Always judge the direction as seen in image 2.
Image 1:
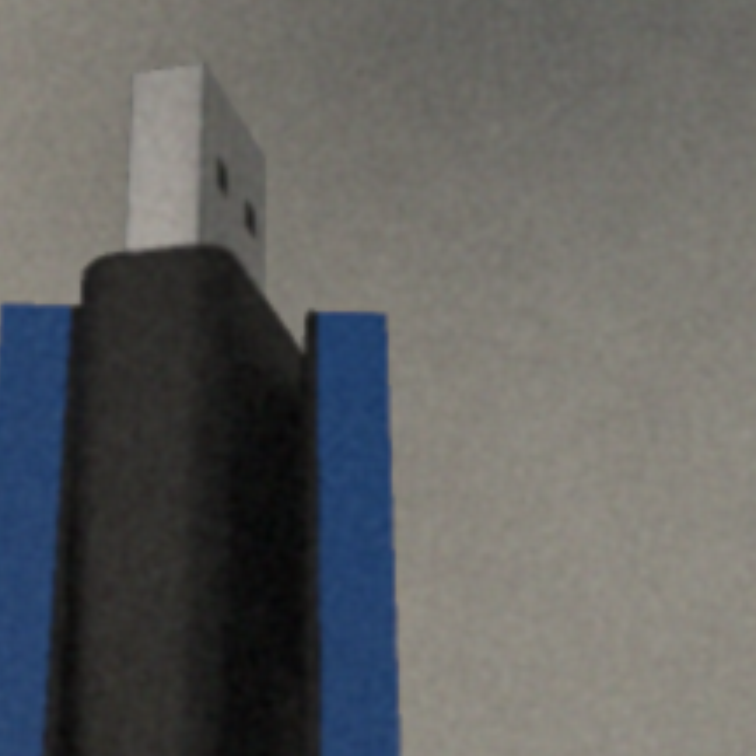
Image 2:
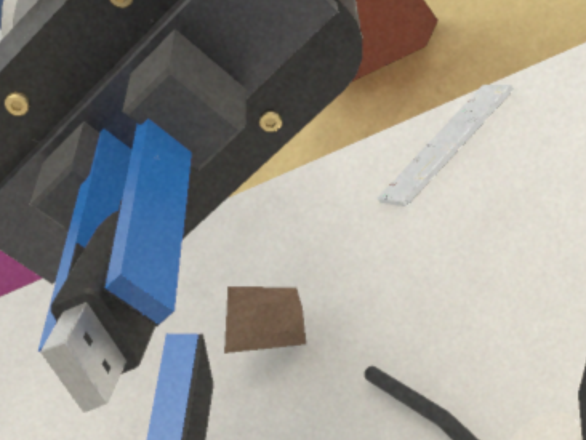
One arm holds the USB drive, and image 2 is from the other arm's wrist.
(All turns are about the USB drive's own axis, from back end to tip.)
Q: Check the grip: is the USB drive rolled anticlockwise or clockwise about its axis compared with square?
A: Clockwise
